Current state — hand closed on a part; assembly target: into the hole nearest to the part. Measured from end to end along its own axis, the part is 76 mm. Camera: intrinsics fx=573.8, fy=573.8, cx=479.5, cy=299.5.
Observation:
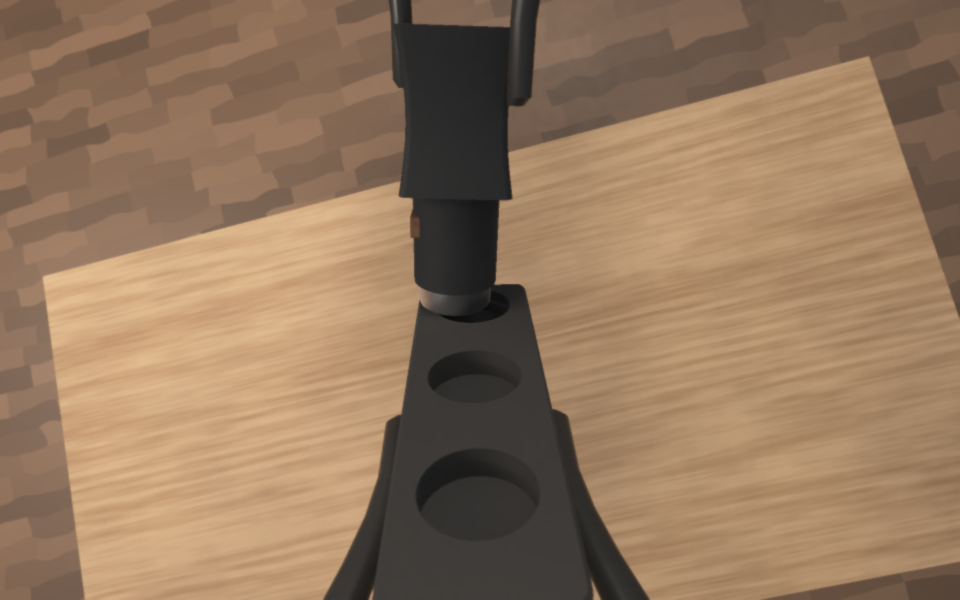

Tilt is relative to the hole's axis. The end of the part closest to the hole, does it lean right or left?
It leans left.
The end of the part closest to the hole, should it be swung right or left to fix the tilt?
It should be swung right.
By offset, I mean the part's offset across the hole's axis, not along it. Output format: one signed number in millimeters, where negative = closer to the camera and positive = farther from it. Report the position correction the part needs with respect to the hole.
-2.0
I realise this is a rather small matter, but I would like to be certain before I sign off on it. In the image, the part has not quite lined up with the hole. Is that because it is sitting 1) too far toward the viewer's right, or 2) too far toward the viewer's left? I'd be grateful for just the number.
2
